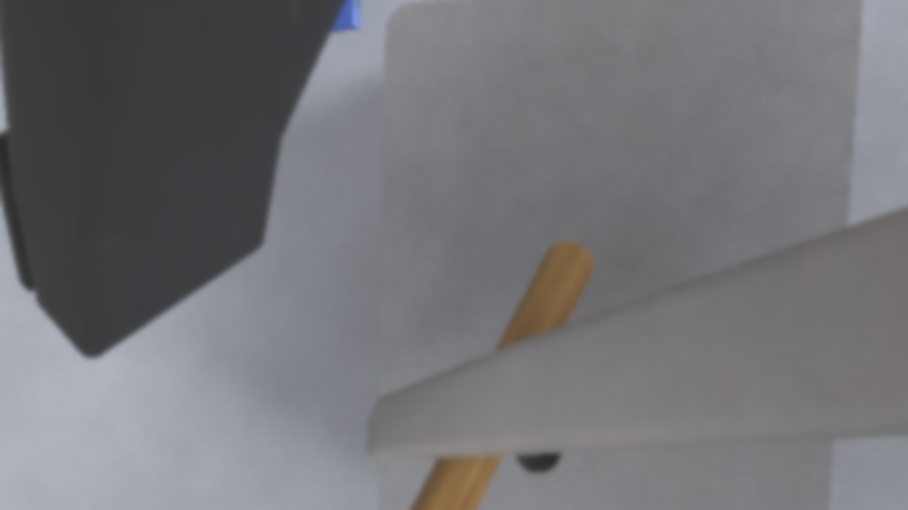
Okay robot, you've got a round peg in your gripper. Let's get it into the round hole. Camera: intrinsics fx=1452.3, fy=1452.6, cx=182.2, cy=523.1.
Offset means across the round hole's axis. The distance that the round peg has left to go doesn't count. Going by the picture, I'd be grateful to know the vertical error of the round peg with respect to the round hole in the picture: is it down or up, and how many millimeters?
Up, 20.6 mm
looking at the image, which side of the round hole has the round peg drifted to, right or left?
right
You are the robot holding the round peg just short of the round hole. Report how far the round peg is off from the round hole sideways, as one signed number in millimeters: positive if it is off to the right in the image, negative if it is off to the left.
+4.5 mm
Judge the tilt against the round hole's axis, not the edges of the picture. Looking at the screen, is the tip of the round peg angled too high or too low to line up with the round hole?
Too high
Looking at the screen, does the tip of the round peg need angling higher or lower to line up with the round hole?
Lower
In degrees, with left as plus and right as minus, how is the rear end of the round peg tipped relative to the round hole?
+8°
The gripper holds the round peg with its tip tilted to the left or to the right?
The tip is tilted to the right.
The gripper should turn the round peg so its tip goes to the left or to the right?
So the tip goes to the left.
